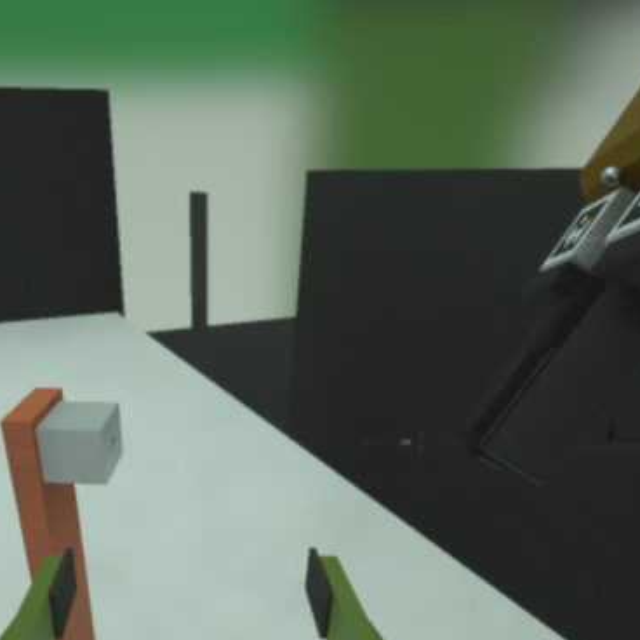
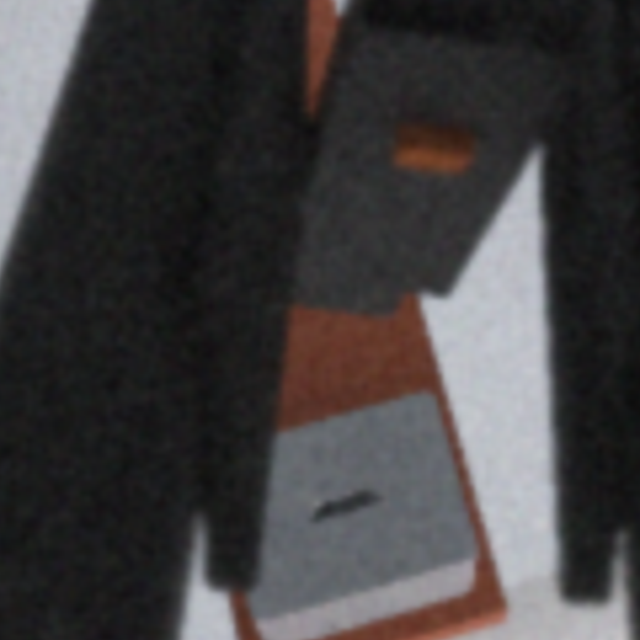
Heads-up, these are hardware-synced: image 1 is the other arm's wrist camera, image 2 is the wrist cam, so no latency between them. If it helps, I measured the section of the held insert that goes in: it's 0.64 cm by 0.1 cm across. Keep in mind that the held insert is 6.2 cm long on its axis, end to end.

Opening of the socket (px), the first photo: [112, 442]
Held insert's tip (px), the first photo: [366, 441]
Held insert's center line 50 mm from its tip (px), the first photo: [592, 446]
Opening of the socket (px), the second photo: [346, 503]
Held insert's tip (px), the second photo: [341, 305]
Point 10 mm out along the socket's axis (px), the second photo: [341, 477]
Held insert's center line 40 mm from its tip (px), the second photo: [454, 42]
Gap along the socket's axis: 66 mm
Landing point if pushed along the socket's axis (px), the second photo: [370, 530]
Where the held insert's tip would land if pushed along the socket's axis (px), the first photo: [110, 434]
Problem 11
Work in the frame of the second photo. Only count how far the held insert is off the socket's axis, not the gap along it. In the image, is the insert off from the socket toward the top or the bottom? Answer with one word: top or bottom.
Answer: bottom
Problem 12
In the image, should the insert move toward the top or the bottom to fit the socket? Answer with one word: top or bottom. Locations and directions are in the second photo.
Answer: top
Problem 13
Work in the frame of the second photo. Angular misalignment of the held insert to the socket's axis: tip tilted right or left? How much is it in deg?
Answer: Left, 9°
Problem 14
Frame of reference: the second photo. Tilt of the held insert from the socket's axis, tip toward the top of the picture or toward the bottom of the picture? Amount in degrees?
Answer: Up, 2°
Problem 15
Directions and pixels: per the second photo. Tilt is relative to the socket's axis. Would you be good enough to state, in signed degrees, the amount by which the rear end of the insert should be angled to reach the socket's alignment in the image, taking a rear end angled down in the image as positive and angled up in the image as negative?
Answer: -2°
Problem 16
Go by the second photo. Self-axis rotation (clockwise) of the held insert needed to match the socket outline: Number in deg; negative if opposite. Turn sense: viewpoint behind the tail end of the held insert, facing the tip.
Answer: -20
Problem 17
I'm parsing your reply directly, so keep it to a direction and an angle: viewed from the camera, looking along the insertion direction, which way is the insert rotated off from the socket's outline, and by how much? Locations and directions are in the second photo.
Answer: clockwise 20°
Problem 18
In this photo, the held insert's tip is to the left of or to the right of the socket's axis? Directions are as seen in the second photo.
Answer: Right
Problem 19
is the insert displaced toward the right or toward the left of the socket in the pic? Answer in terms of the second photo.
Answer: toward the right
